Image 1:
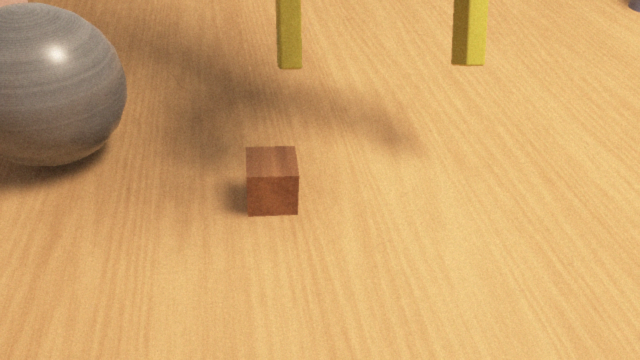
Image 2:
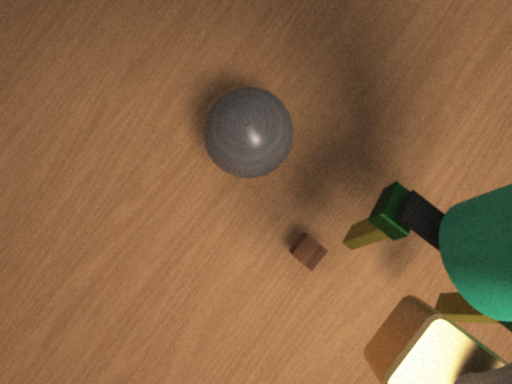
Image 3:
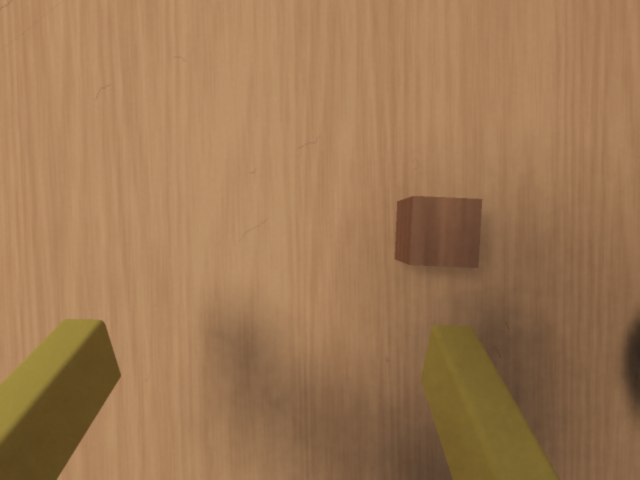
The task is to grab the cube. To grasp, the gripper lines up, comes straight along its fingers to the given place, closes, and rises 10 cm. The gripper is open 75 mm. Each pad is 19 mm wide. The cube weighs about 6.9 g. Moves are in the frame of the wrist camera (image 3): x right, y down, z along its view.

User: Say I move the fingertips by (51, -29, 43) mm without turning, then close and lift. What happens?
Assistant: It's held firmly, and lifts cleanly.
